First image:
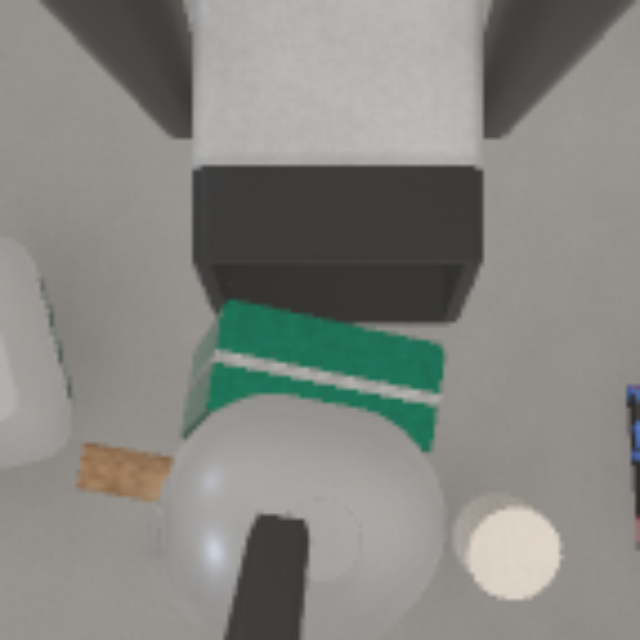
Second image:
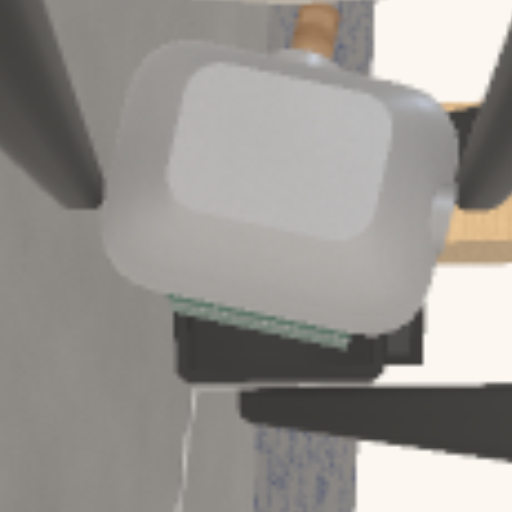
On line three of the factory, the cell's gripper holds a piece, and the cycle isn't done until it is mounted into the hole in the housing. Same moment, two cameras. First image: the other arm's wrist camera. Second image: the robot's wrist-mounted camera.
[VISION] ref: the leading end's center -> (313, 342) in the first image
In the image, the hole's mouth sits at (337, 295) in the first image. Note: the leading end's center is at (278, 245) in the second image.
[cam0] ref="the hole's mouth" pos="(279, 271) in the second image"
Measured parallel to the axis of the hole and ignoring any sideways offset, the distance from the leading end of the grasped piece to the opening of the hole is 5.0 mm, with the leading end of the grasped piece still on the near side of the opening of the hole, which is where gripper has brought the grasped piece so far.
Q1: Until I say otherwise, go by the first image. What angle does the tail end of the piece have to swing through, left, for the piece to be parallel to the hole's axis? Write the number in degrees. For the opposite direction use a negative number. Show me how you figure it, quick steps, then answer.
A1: Leading end at (313, 342)
10 mm back along its center line: (299, 436)
If it were straight, that would be at (313, 437)
The difference has a component of 14.5 px left
At about 9.56 px/mm, that's 14.5 / 9.56 = 1.5 mm
Its tail end leans asin(1.5 / 10) = 9° that way, so its leading end points right
=> -9
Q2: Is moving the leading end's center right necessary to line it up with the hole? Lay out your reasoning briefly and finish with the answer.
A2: Leading end at (313, 342), hole at (337, 295)
Gap along the axis ≈ 5.0 mm
Pushed straight in, it lands at (313, 295)
Its miss has a component of 23.8 px left
Scale that way ≈ 9.52 px/mm
Offset = 23.8 / 9.52 = 2.5 mm
=> Yes
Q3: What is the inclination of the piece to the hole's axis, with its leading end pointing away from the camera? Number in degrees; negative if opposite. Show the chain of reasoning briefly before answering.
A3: If it were straight, the piece would be seen about 78° from end-on
It's seen about 77° from end-on
Its tail end leans 78 - 77 = 1° toward the camera, so its leading end points away from the camera
=> 1
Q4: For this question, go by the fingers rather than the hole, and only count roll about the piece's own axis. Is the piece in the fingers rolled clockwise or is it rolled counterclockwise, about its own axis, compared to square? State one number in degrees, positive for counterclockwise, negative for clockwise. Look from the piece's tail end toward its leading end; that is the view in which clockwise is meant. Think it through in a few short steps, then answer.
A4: Across its leading end, its midline runs from (213, 322) to (409, 362)
Square in the fingers, that would run from (213, 326) to (413, 358)
So it's rolled about 12° clockwise
=> -12
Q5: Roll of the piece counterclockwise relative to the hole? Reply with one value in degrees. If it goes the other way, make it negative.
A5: -13
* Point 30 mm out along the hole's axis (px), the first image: (337, 580)
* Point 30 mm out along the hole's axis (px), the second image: (275, 233)
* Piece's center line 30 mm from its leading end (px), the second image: (279, 155)
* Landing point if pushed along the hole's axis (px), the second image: (278, 251)
